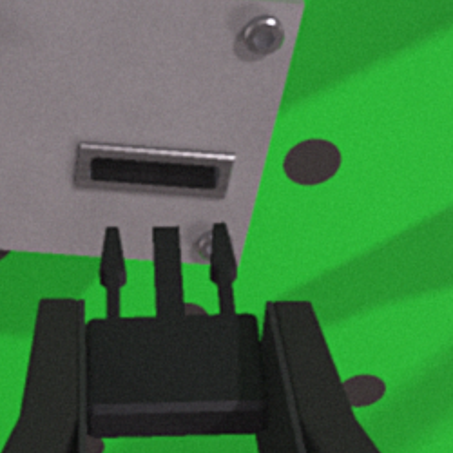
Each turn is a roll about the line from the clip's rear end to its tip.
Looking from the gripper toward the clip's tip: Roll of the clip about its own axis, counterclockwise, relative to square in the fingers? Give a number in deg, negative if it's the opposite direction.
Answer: 4

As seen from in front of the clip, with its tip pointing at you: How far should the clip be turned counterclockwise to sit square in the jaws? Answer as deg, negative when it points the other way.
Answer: 4

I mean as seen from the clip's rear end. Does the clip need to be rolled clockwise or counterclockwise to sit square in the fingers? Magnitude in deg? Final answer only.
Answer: Clockwise, 4°
